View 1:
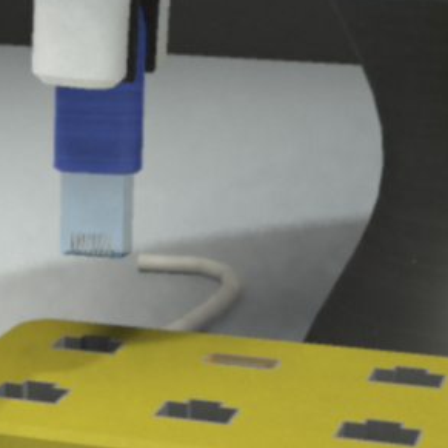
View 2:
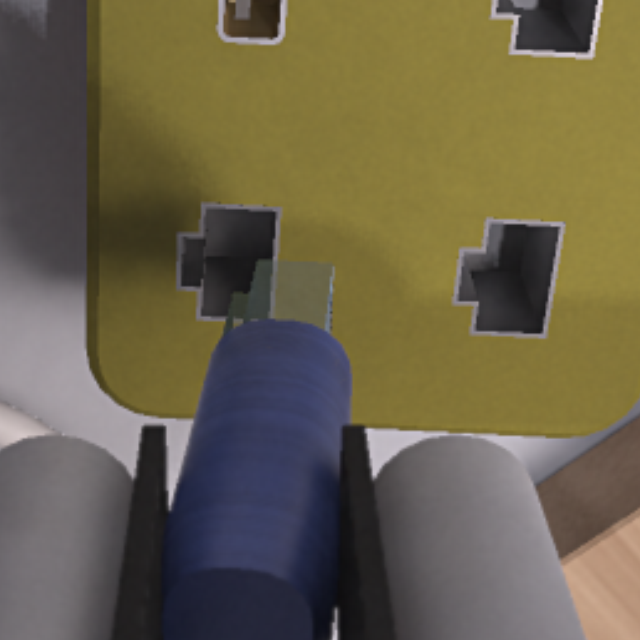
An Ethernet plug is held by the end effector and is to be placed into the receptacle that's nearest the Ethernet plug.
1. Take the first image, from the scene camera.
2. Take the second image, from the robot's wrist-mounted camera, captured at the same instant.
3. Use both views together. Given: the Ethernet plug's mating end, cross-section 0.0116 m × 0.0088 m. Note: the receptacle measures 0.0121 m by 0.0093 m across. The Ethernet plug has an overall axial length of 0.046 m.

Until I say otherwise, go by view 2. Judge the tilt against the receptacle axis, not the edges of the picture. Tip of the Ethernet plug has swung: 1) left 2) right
2

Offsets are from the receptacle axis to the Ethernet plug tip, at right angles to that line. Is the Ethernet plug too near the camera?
Yes

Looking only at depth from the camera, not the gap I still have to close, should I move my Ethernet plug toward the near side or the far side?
Toward the far side.

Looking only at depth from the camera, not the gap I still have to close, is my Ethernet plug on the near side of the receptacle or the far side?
It's on the near side.

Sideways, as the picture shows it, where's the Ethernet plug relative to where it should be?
Too far right

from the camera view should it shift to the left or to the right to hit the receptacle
to the left

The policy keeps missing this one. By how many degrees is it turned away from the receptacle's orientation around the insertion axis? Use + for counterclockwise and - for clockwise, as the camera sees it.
3°

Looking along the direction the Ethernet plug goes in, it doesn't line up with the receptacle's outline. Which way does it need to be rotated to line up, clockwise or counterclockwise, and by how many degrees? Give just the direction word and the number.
clockwise 3

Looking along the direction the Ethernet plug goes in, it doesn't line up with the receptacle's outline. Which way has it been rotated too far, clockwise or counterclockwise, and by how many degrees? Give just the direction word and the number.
counterclockwise 3
